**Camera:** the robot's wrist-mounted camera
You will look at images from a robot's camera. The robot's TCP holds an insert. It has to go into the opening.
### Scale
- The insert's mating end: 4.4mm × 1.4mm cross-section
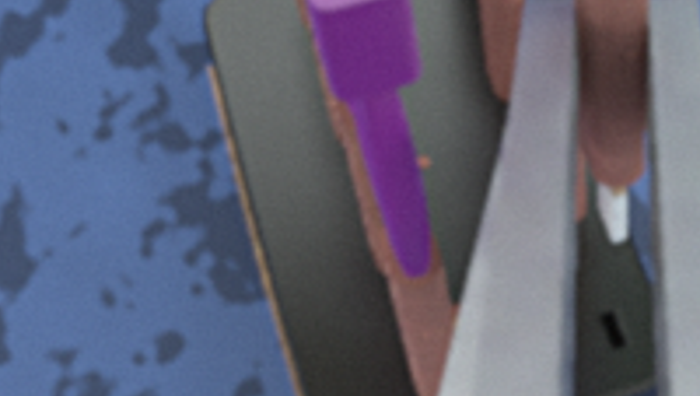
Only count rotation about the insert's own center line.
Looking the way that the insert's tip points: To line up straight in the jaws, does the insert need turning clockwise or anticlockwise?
clockwise

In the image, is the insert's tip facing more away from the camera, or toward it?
away

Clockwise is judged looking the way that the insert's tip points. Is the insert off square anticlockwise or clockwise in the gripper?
anticlockwise

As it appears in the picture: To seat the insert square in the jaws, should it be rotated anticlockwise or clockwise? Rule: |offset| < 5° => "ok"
clockwise
